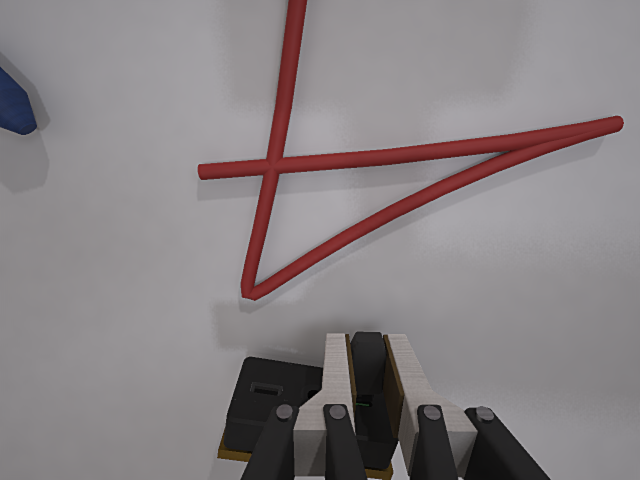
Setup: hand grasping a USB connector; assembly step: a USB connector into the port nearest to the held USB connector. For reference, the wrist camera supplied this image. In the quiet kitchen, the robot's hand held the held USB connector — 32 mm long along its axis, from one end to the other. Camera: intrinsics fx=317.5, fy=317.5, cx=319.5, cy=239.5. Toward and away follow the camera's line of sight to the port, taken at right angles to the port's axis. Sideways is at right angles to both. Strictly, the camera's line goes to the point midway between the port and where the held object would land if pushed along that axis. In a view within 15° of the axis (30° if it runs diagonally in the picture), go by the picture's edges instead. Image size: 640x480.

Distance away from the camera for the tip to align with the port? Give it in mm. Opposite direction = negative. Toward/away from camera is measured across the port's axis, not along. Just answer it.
0

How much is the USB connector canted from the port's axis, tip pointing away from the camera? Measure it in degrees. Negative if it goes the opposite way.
6

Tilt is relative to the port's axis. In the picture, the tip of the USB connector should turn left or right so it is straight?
left

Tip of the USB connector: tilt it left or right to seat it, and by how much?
Left by 9°
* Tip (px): [363, 399]
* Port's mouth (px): [361, 402]
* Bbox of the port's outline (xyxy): [351, 398, 372, 407]
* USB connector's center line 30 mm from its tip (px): [368, 341]
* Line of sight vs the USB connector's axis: 41°
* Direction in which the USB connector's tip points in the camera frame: [-0.01, 0.92, 0.39]
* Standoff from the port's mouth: 2 mm
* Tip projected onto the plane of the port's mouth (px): [362, 402]
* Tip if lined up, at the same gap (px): [362, 399]
